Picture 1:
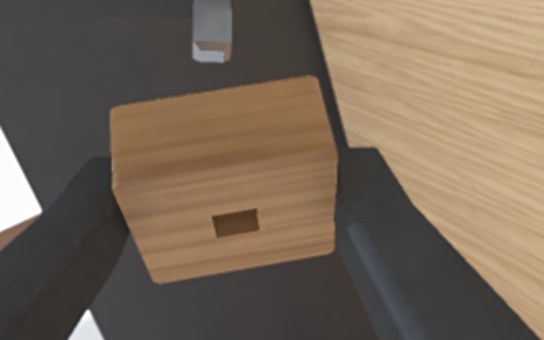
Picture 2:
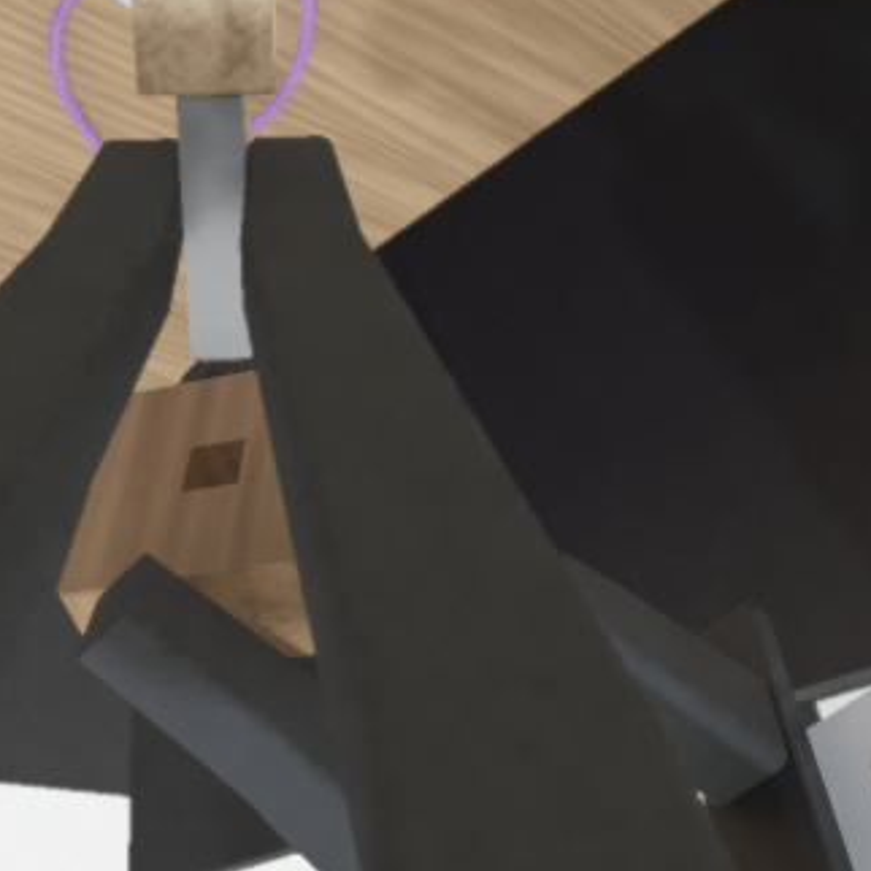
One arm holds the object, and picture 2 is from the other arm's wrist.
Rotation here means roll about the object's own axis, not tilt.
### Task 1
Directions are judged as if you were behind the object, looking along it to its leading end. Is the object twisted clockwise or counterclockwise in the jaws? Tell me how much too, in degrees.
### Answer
counterclockwise, 1°
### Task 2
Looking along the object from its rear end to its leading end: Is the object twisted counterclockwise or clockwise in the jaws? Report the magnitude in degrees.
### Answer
counterclockwise, 1°
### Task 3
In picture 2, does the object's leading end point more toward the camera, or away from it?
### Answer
toward
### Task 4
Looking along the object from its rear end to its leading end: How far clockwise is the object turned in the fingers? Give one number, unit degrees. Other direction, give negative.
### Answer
-1
